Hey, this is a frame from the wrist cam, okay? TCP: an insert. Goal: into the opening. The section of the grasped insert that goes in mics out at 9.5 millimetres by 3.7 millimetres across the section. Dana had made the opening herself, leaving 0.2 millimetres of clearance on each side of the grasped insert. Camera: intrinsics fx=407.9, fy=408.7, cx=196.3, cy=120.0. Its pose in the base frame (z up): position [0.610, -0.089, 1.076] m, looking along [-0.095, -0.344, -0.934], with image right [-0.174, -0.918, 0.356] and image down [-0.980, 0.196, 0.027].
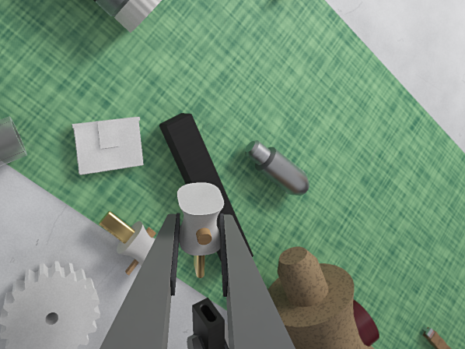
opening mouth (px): (208, 312)
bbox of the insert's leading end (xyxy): [194, 262, 204, 277]
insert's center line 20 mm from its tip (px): (199, 235)
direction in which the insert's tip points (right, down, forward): [-0.01, 0.90, 0.44]
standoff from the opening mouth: 25 mm
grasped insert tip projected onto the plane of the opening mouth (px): (200, 308)
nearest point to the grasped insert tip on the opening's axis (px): (207, 273)

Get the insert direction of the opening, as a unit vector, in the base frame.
[-0.92, 0.00, -0.38]

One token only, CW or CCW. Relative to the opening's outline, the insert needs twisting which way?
CCW

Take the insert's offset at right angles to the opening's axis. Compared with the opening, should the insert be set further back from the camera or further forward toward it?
Further forward

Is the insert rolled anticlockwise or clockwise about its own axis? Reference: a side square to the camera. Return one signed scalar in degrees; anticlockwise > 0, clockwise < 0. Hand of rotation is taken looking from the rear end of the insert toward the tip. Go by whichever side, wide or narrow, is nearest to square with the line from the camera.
11

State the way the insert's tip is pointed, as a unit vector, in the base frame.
[-0.92, 0.03, -0.39]

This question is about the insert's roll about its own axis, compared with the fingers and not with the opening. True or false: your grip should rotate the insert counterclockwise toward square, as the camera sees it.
False

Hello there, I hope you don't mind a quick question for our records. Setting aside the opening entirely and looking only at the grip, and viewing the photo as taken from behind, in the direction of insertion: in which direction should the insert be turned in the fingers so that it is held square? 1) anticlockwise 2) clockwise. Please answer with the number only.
2
